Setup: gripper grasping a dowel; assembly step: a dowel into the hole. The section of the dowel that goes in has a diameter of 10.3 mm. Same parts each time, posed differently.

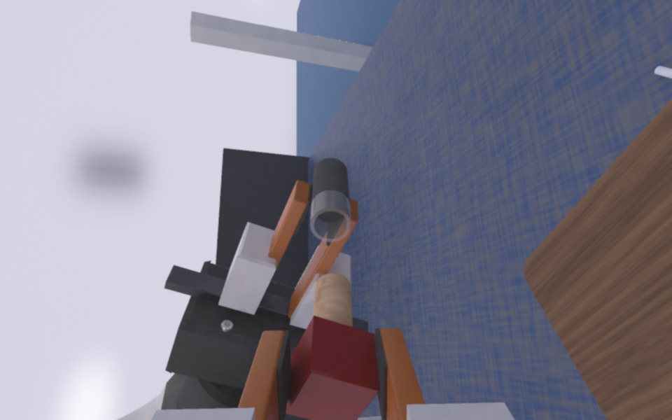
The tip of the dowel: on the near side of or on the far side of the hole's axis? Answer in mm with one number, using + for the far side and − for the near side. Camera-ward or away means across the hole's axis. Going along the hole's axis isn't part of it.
8.6
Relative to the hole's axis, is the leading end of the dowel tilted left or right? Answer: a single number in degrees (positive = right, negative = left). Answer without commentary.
1
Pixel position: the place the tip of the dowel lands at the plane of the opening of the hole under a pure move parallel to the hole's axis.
[332, 247]

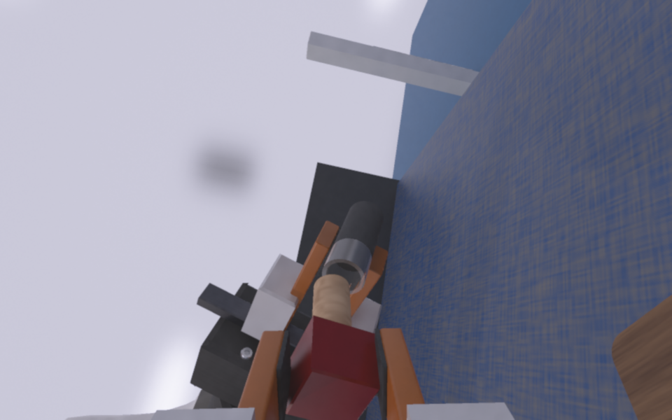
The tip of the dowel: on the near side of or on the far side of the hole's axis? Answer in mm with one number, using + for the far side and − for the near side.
1.8
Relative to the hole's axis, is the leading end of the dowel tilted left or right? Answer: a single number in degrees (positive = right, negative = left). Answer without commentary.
-15
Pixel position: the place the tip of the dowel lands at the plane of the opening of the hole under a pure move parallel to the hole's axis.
[335, 278]

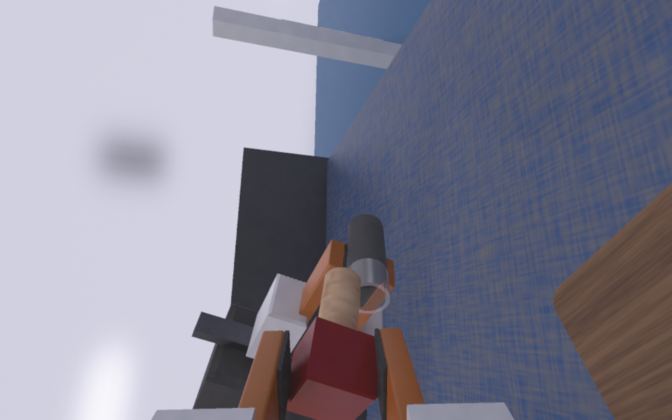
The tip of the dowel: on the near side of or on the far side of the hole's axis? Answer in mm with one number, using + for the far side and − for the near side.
-9.5
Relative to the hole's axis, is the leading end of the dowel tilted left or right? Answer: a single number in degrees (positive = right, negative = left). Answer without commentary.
4
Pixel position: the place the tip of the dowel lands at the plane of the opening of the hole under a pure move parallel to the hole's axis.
[342, 274]

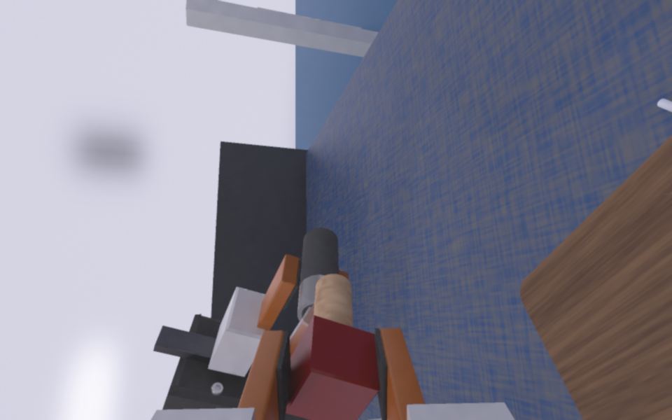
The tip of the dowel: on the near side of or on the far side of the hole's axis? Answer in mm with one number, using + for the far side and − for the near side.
-12.9
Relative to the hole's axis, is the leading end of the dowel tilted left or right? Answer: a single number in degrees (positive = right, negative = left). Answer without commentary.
1
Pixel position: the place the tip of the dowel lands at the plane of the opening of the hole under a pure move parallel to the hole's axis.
[333, 285]
